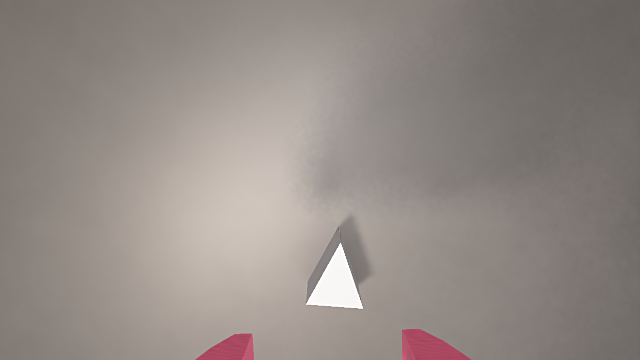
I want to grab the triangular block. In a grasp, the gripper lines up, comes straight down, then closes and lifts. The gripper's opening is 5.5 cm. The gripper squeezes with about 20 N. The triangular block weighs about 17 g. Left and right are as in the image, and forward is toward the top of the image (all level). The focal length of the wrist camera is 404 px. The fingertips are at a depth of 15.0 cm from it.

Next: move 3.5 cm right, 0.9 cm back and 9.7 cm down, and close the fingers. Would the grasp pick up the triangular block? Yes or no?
No

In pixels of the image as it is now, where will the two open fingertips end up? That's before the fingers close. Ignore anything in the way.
(336, 266) and (427, 263)

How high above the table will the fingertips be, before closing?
1.0 cm

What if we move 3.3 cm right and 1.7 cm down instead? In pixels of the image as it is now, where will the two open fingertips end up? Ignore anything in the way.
(341, 321) and (474, 318)

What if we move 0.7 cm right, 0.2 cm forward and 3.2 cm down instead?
(279, 300) and (403, 297)

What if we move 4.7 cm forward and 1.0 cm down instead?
(253, 216) and (401, 211)

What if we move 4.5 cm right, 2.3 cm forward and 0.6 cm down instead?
(375, 280) and (522, 276)

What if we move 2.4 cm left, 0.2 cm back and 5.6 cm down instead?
(224, 284) and (332, 281)

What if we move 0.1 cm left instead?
(251, 346) and (399, 342)

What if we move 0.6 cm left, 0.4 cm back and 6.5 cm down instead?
(262, 280) and (366, 277)

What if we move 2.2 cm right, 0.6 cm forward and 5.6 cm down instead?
(314, 271) and (423, 268)
